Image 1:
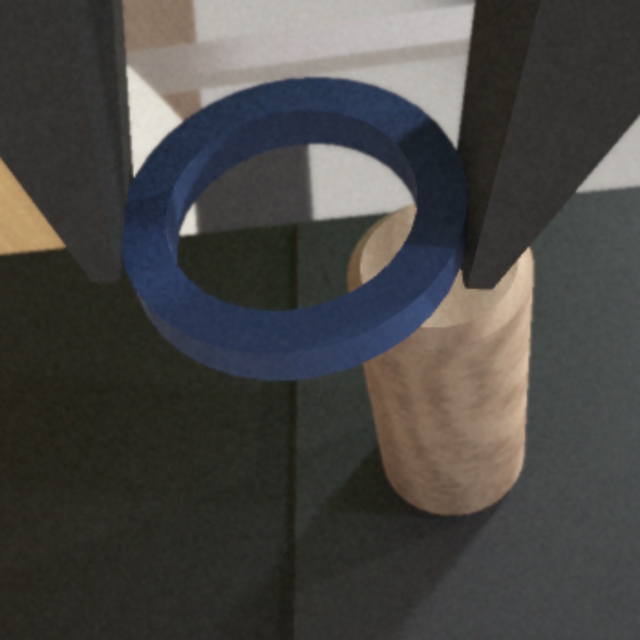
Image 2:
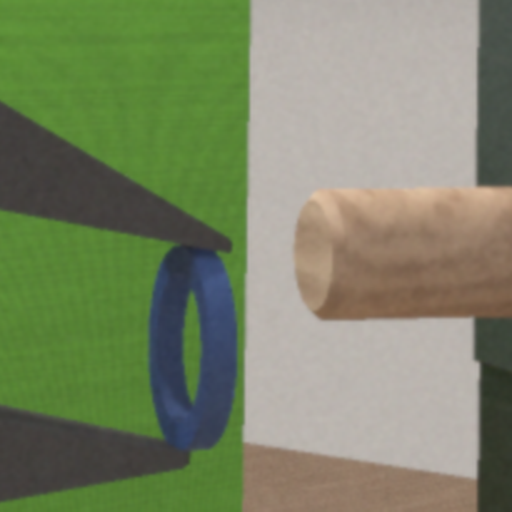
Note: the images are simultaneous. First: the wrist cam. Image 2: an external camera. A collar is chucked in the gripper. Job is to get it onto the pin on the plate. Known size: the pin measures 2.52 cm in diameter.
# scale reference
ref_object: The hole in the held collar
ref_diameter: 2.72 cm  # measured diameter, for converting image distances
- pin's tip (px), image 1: (438, 262)
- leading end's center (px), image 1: (296, 237)
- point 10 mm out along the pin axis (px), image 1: (434, 214)
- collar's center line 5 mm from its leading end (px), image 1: (289, 207)
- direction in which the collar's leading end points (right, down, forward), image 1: [0.18, 0.46, 0.87]
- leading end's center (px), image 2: (205, 347)
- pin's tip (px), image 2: (312, 254)
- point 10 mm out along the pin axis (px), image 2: (263, 255)
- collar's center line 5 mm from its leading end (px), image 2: (179, 347)
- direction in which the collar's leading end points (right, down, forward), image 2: [0.95, 0.04, 0.31]
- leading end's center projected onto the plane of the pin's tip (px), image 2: (337, 343)
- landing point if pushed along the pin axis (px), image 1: (327, 359)
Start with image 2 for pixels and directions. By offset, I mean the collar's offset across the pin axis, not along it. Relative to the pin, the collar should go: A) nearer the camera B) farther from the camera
B
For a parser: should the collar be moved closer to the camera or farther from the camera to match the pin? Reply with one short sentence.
It should be moved farther from the camera.
